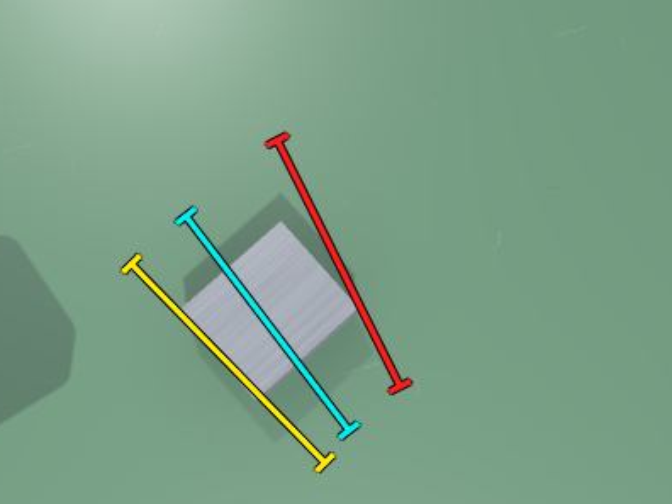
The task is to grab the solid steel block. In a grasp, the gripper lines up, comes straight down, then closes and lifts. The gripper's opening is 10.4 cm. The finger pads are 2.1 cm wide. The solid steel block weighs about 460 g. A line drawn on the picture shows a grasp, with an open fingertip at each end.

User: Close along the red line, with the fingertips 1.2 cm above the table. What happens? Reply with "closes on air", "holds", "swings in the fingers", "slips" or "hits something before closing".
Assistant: slips
